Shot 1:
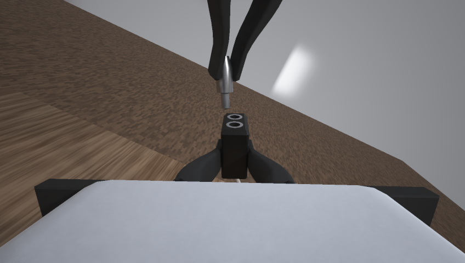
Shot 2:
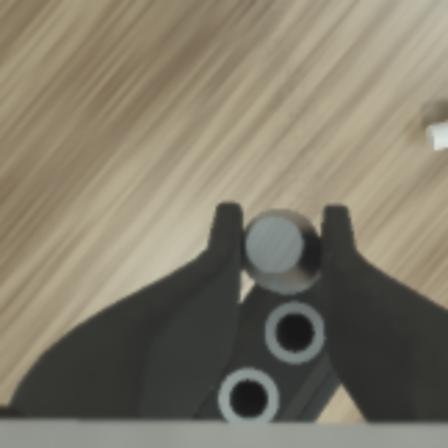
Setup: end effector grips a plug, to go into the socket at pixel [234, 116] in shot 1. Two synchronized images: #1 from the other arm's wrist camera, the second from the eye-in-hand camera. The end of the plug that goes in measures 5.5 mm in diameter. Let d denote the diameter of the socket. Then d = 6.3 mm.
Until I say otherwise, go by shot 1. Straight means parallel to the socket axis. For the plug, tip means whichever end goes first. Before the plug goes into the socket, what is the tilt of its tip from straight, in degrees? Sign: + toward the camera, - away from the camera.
+7°
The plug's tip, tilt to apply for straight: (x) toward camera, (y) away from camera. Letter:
y
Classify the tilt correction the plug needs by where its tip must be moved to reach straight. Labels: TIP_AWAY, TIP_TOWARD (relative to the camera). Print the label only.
TIP_AWAY
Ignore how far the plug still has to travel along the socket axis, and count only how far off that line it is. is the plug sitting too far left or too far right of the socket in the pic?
too far left
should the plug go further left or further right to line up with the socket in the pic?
further right
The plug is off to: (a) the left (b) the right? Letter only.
a
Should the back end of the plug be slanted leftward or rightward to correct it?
It should be slanted rightward.
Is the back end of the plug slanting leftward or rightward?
It slants leftward.
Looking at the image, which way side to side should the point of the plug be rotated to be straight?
Left
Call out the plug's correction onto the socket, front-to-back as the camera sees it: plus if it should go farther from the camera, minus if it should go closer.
-9.5 mm
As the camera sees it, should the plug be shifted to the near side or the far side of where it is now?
the near side
